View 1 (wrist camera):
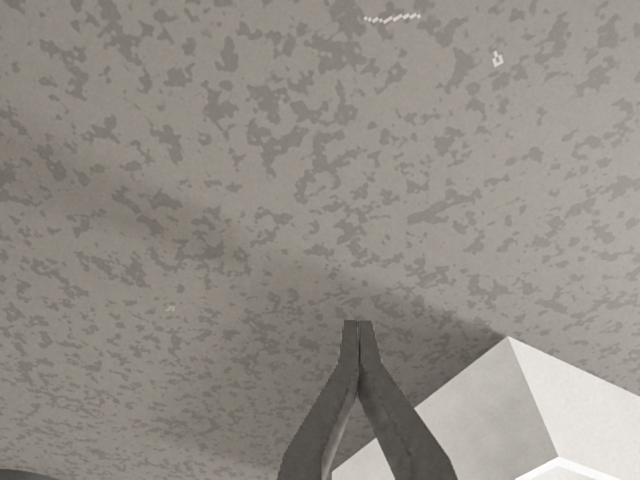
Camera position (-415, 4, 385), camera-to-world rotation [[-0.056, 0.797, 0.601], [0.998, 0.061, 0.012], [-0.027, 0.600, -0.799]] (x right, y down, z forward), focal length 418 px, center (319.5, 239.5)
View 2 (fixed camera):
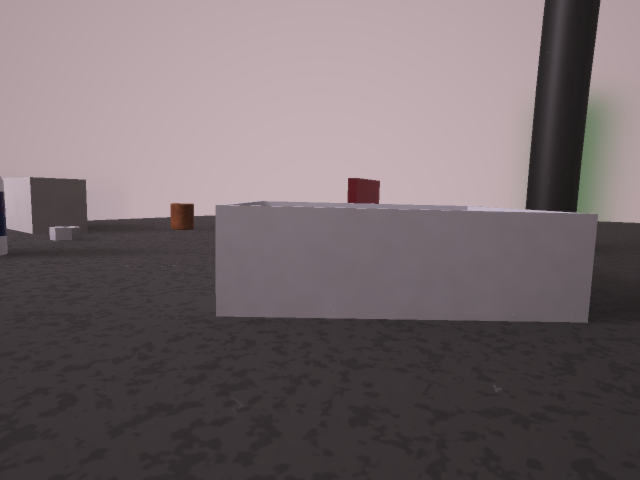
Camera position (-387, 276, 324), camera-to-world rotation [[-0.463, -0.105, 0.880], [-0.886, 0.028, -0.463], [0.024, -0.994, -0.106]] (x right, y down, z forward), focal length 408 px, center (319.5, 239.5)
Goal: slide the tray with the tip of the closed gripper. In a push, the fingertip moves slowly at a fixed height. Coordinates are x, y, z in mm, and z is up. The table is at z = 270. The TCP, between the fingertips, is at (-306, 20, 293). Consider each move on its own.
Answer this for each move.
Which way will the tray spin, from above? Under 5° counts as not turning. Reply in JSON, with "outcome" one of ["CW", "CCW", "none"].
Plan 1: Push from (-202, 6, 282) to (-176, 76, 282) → {"outcome": "CCW"}
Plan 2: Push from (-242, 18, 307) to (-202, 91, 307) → {"outcome": "none"}
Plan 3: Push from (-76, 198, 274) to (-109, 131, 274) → {"outcome": "CW"}
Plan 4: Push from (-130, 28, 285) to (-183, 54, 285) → {"outcome": "CW"}
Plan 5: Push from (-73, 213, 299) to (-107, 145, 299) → {"outcome": "CW"}
